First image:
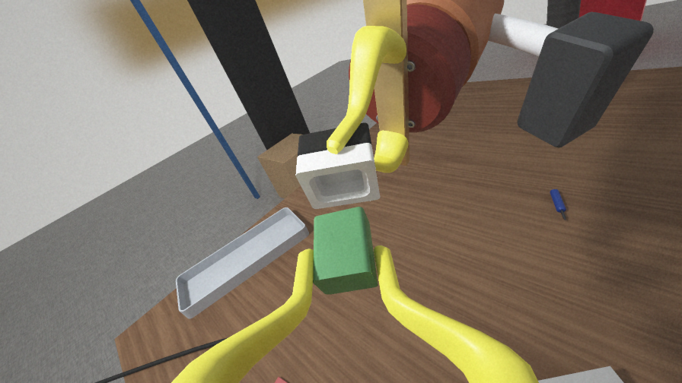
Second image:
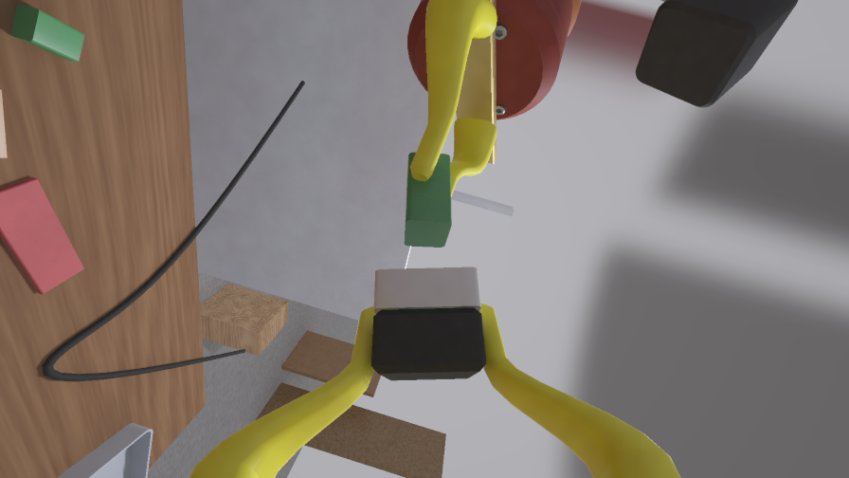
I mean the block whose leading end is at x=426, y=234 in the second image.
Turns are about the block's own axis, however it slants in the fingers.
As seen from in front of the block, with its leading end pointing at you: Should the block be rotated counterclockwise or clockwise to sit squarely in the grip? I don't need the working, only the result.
Counterclockwise

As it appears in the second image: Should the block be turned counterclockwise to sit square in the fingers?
Yes

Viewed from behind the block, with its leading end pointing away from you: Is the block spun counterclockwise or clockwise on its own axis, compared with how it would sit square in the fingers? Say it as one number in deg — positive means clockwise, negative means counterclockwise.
-16

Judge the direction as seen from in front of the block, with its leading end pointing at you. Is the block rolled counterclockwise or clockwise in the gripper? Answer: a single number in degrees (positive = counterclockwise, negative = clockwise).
-16
